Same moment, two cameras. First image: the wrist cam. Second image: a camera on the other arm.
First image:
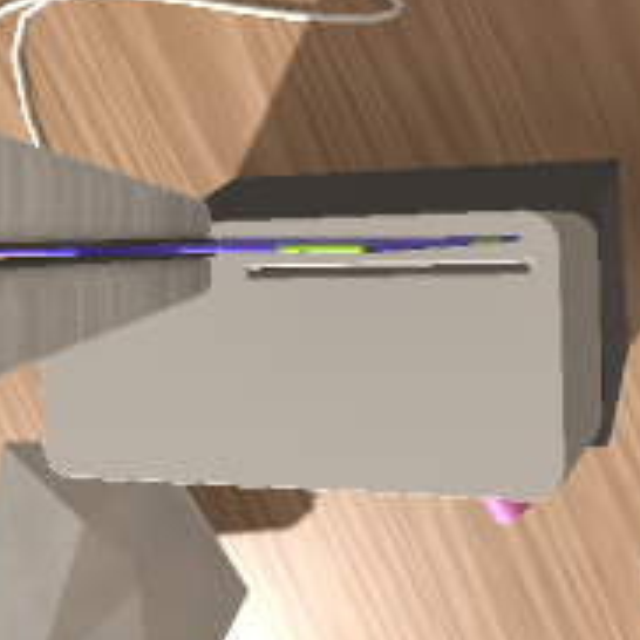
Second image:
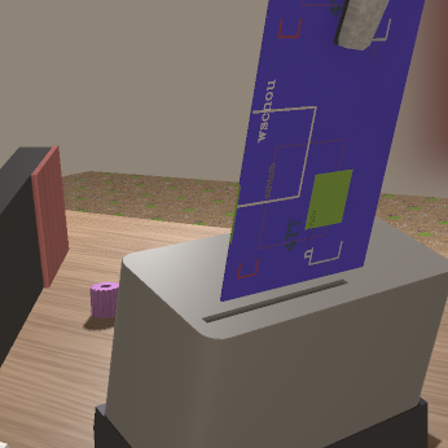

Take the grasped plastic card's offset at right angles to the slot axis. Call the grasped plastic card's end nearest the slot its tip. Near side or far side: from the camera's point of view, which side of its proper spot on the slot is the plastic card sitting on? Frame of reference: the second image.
Near side

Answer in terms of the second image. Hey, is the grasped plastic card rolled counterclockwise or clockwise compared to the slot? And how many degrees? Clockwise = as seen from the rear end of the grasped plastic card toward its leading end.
clockwise, 1°

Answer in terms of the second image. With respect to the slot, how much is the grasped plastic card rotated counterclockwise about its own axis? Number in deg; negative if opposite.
-1

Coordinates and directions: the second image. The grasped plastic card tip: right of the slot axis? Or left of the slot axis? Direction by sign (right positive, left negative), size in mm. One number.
3.8

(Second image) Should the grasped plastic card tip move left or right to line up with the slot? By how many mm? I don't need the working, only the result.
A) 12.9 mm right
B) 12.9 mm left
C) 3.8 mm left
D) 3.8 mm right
C
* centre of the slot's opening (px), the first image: (382, 269)
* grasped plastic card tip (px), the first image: (369, 239)
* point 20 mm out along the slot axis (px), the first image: (347, 274)
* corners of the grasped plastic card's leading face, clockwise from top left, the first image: (238, 237), (511, 236), (511, 241), (238, 242)
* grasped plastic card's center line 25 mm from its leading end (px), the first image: (320, 241)
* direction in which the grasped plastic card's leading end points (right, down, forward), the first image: [0.34, -0.03, 0.94]
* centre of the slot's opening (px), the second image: (279, 299)
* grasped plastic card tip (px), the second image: (296, 282)
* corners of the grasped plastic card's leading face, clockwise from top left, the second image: (223, 299), (358, 266), (359, 267), (225, 301)
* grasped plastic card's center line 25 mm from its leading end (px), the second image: (311, 205)
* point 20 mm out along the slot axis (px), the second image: (291, 240)
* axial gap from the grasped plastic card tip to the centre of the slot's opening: 9.0 mm
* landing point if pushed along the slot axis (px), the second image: (290, 309)
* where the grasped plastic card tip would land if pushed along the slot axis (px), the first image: (383, 238)

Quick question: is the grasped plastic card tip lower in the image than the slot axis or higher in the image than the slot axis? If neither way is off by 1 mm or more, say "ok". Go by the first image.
higher
